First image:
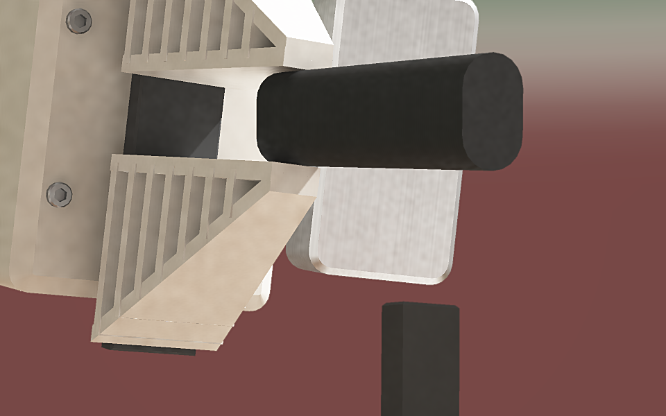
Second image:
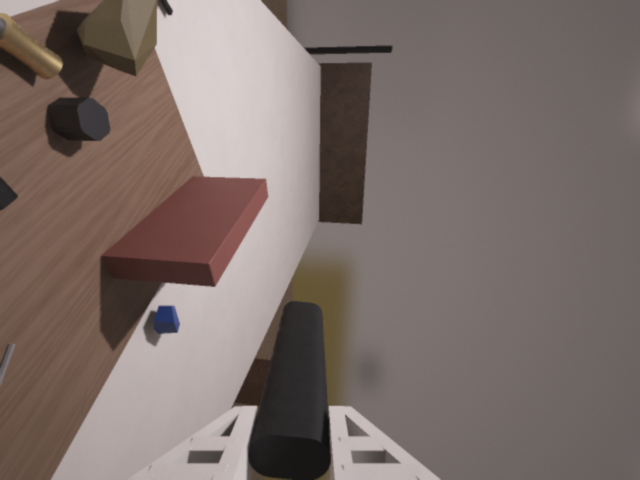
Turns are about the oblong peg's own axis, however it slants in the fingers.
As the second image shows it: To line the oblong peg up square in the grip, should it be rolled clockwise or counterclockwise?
Counterclockwise
